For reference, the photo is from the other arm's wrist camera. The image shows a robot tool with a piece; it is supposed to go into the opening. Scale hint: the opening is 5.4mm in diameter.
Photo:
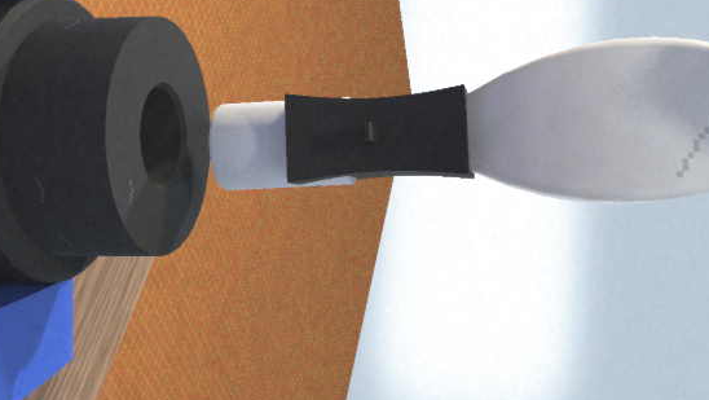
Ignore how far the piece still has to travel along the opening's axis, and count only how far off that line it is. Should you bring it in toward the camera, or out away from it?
In toward the camera
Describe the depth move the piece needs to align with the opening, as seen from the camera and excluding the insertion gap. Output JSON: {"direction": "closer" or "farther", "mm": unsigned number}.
{"direction": "closer", "mm": 3.6}
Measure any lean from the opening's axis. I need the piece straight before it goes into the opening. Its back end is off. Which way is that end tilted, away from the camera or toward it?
Away from the camera.
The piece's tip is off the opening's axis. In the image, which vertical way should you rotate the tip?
Up
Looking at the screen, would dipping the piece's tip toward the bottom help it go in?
No
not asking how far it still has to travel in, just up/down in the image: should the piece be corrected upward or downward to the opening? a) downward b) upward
b
